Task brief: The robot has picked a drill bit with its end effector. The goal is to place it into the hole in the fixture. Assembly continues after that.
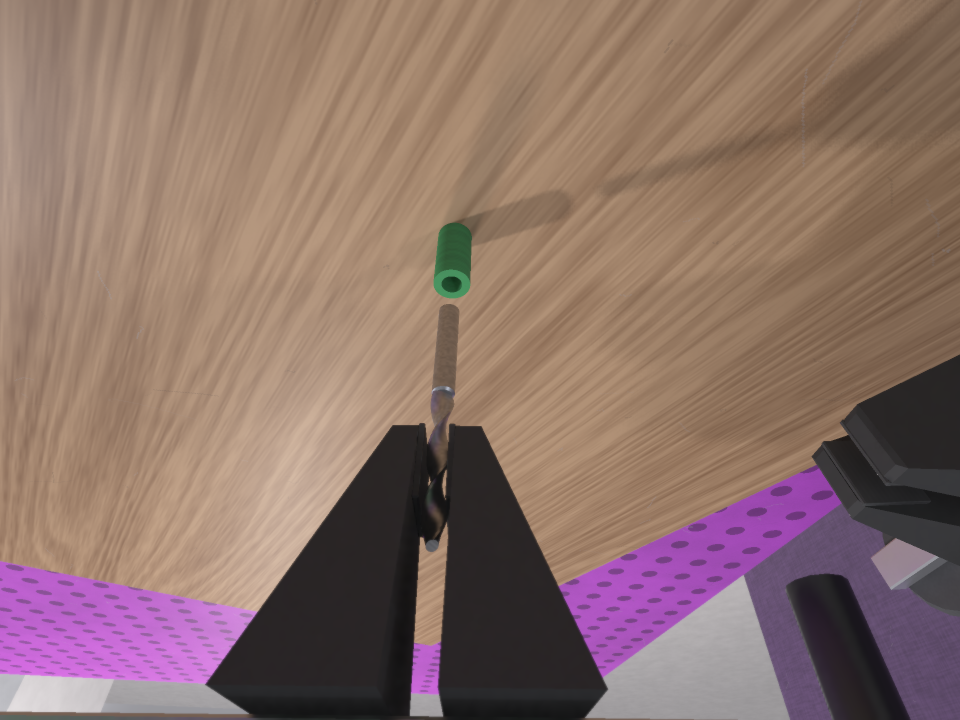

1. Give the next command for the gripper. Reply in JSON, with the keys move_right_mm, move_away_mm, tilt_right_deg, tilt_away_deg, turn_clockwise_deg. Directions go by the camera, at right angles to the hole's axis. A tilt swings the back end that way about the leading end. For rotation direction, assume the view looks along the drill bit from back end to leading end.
{"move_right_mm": 0.2, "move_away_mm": 0.0, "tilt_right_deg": 0, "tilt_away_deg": 0, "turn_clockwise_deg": 0}
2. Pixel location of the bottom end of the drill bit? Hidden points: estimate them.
(449, 310)
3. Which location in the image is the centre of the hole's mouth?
(451, 284)
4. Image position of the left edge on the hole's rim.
(441, 283)
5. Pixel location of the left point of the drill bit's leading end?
(441, 309)
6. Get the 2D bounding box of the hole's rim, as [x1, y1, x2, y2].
[441, 276, 462, 292]
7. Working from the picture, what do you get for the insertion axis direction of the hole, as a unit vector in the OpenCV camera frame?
[0.01, -0.73, 0.68]
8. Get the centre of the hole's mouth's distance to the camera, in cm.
14.9 cm
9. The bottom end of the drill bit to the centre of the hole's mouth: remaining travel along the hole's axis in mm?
10.5 mm
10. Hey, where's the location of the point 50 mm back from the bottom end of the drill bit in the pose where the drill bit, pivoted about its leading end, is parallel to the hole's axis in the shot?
(437, 480)
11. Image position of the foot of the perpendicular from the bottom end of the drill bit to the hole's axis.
(450, 310)
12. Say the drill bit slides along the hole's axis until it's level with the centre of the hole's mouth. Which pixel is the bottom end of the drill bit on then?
(451, 284)
